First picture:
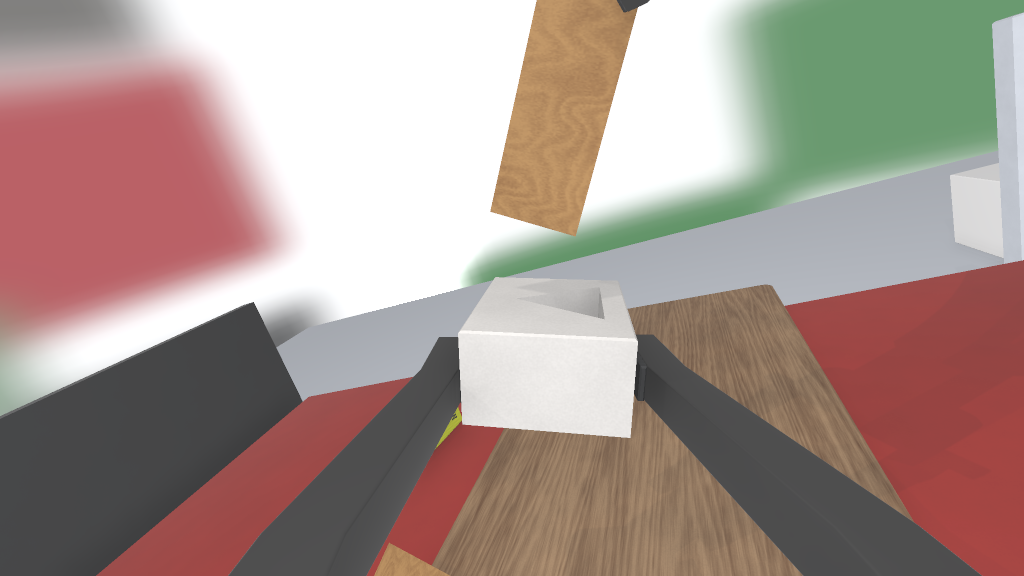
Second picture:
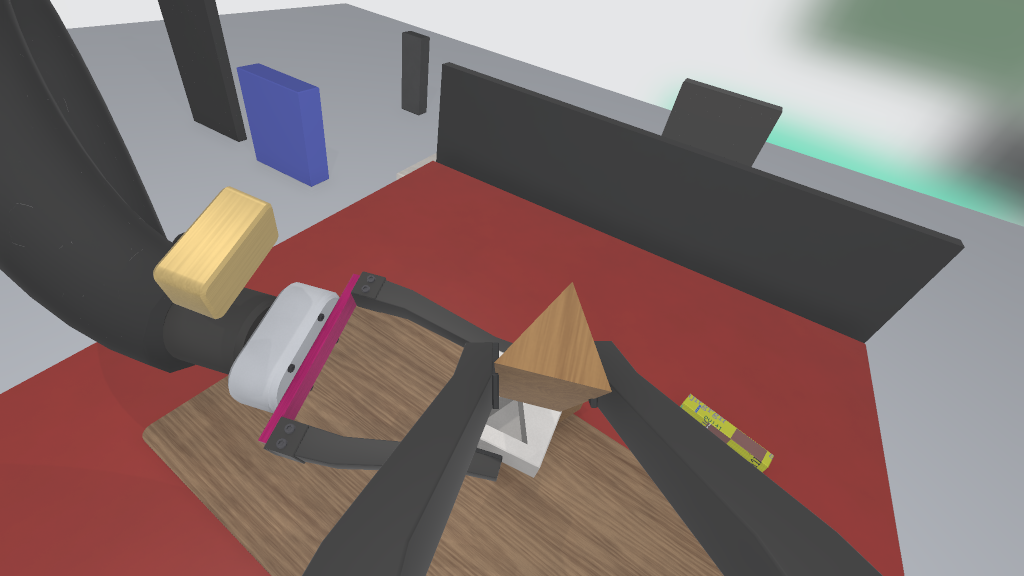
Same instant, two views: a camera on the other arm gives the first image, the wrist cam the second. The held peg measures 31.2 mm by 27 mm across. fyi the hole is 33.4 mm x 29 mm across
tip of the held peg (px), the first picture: (541, 223)
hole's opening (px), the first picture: (572, 300)
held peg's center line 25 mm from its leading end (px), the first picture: (560, 149)
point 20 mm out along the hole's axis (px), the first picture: (574, 241)
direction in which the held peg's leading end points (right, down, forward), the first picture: [-0.23, 0.94, 0.25]
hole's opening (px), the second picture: (506, 413)
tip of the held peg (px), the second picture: (532, 385)
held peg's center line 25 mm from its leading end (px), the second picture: (536, 380)
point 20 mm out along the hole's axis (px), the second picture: (507, 402)
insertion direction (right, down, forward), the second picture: [-0.05, 0.53, 0.84]
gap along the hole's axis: 25 mm
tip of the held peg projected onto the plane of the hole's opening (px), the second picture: (528, 401)
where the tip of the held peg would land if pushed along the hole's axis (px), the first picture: (540, 292)
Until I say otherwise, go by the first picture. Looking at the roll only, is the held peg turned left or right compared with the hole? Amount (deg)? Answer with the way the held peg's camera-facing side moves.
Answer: 11 degrees right
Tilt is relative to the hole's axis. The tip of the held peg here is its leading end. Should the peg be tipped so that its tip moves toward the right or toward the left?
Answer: Its tip should move toward the right.
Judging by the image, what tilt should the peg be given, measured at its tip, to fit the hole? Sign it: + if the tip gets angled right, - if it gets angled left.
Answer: 13°
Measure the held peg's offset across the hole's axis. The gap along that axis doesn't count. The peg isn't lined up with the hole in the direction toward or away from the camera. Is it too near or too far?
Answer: Too far
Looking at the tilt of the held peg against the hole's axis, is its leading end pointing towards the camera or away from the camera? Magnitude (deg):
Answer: 3 degrees towards
